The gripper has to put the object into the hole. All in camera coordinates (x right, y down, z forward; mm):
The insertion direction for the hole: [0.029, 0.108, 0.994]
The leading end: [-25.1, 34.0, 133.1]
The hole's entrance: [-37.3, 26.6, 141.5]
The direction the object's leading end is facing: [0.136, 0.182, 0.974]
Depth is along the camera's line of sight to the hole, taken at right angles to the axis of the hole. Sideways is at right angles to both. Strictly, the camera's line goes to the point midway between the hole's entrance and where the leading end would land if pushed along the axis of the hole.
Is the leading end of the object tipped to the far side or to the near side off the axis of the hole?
Near side

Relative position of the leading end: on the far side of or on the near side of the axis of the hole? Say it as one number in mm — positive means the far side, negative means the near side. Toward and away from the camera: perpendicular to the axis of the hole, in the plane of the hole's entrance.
-8

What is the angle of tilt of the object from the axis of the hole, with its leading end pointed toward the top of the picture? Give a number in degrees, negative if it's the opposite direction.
-6

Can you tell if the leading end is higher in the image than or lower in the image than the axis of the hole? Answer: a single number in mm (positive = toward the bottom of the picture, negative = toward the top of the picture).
12
